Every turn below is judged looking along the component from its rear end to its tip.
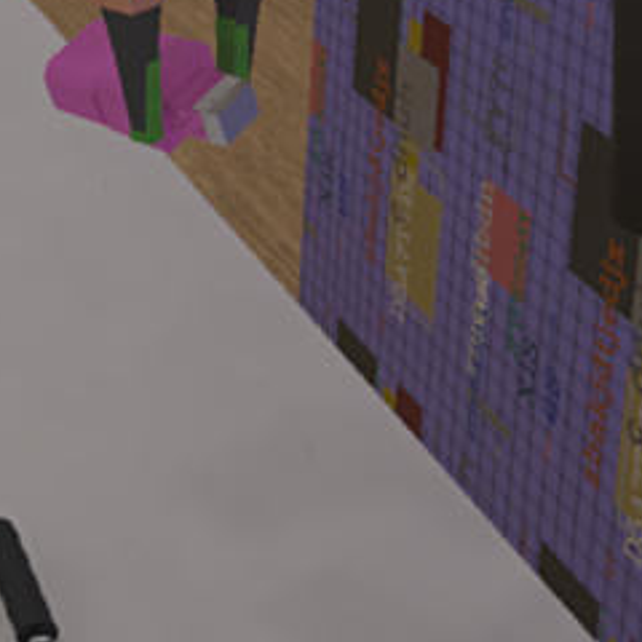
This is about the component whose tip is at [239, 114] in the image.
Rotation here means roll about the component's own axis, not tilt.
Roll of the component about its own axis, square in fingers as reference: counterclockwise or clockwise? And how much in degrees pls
Clockwise, 20 degrees
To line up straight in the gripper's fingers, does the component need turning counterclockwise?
Yes
